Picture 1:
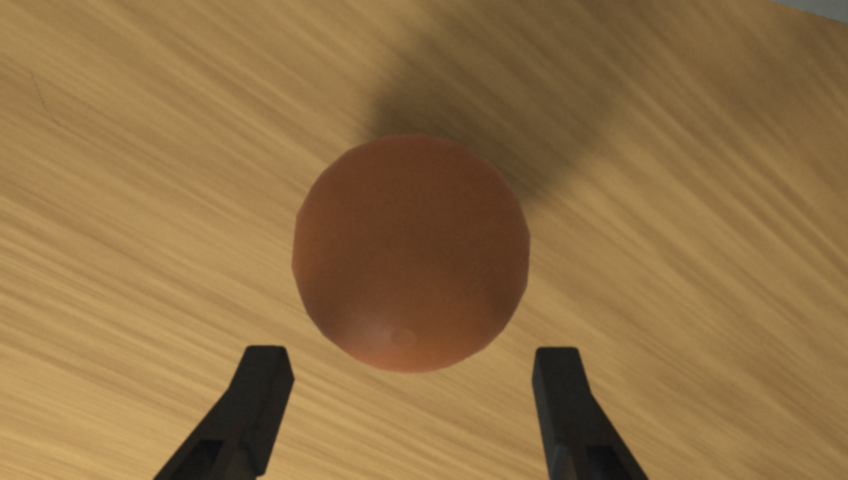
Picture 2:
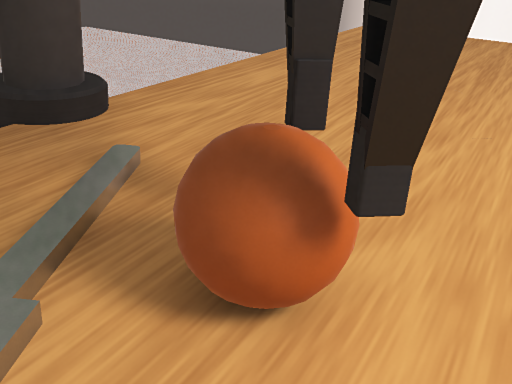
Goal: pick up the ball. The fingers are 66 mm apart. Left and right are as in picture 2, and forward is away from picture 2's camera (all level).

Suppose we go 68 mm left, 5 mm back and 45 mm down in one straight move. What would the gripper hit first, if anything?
The ball
